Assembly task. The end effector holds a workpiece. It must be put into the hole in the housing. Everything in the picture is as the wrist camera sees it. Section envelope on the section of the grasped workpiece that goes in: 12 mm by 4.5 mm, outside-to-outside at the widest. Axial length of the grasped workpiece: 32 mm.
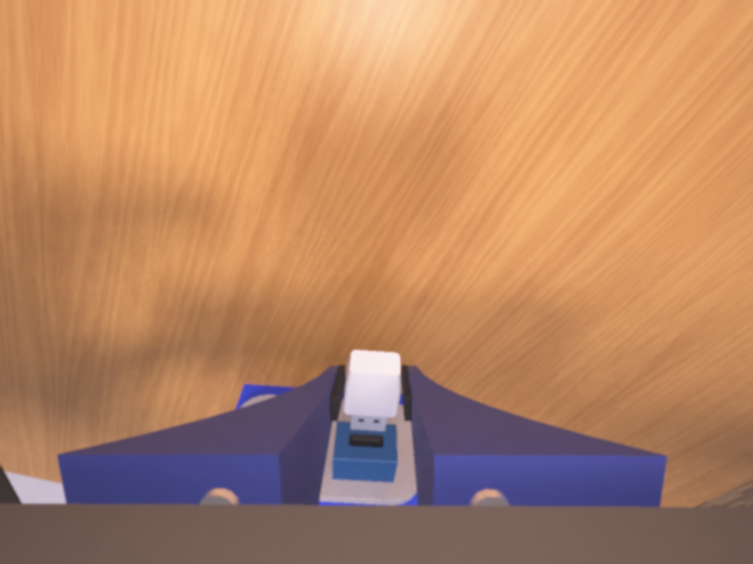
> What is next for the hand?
It's lined up and straight, so slide it straight in.
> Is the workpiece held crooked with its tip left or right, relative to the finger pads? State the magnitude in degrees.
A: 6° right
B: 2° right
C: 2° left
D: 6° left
D
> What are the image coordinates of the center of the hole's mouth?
(366, 440)
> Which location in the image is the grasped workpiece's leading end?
(367, 424)
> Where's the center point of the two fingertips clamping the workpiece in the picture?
(373, 374)
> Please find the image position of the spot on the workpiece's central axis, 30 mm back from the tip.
(374, 366)
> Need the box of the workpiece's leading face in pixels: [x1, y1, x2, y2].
[350, 418, 385, 431]
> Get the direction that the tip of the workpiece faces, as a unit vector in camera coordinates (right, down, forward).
[-0.08, 0.80, 0.59]
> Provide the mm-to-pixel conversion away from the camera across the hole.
2.5
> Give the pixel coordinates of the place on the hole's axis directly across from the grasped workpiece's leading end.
(367, 425)
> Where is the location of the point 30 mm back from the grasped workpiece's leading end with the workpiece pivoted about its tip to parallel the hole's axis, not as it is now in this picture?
(374, 366)
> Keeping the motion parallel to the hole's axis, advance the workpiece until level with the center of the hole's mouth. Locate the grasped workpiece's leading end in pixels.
(366, 439)
